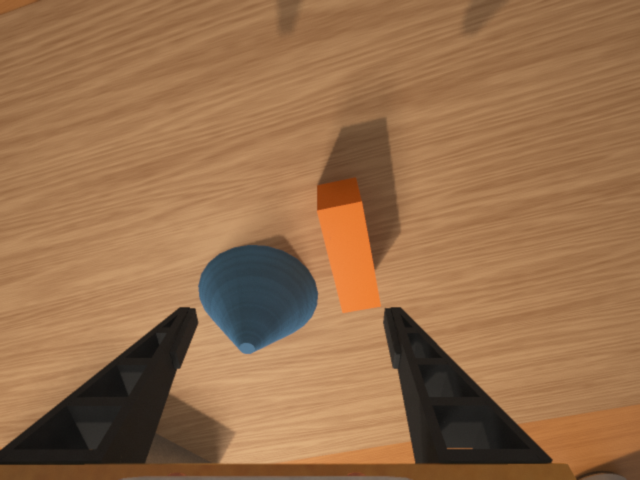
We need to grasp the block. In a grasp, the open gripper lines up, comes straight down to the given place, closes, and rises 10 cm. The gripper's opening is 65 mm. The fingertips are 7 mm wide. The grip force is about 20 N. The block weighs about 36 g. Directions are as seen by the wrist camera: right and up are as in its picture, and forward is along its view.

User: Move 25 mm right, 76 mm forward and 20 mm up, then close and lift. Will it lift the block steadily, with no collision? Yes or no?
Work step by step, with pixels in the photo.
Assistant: Open fingertips: (287, 251) and (406, 251)
Their height above the table: 10 mm
Way in: clear.
The fingers overlap it by 21 mm from their tips.
Width at the pads: 22 mm
Once gripped, the pads press on it about 10° from head-on.
Weight: about 36 g
Center of mass: (349, 246), 7 mm horizontally from the middle of where it's gripped
The pads can hold that.
Answer: Yes

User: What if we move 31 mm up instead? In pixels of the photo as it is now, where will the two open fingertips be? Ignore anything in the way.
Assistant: (197, 226) and (383, 227)

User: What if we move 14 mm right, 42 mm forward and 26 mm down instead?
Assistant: (257, 352) and (399, 352)

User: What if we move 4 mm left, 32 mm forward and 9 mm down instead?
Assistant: (212, 321) and (362, 320)

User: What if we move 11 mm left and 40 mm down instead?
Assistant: (166, 429) and (352, 429)

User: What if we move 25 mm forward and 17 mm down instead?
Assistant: (217, 344) and (373, 344)

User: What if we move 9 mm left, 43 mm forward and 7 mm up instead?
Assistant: (207, 281) and (347, 281)

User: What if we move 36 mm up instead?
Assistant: (197, 211) and (383, 211)

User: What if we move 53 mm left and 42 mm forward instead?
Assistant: (111, 296) and (253, 296)
